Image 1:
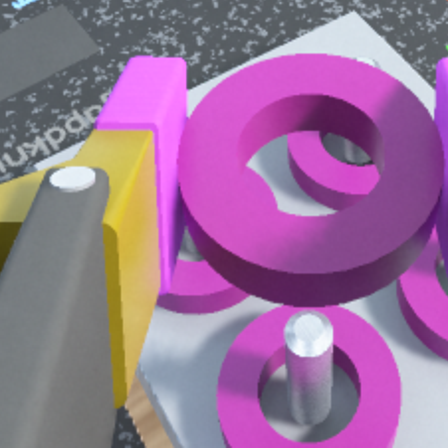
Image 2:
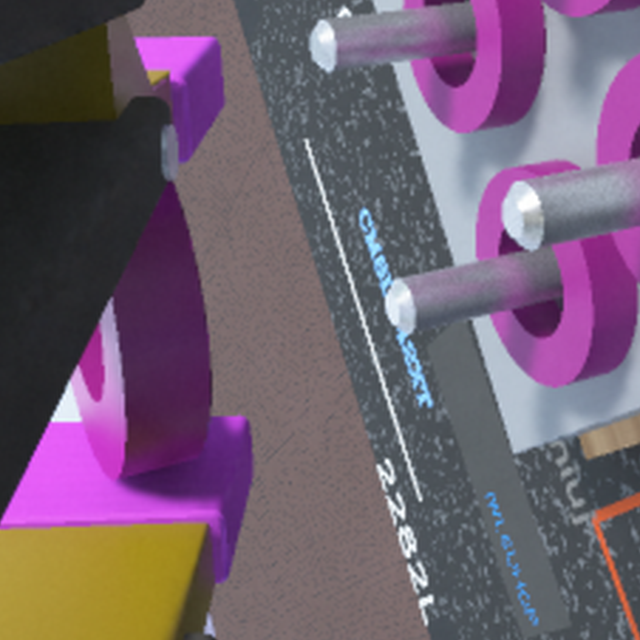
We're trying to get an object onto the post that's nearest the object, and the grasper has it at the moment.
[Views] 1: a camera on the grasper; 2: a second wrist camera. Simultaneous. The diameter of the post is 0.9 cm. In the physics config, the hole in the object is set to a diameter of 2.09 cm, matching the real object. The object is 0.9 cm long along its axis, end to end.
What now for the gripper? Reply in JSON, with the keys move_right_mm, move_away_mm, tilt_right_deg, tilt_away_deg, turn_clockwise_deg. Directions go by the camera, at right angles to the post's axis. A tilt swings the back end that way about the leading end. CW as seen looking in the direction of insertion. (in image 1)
{"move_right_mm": -0.5, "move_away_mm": 1.4, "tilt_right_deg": 0, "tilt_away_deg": 0, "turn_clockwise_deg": 0}
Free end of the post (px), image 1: (308, 328)
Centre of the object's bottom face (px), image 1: (310, 187)
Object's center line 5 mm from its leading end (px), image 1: (310, 167)
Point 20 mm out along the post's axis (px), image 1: (308, 271)
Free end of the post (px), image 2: (512, 218)
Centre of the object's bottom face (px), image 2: (160, 290)
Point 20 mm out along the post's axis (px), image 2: (369, 247)
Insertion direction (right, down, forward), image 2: [0.90, -0.15, 0.42]
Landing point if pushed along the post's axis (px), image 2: (517, 216)
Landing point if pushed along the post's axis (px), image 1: (311, 335)
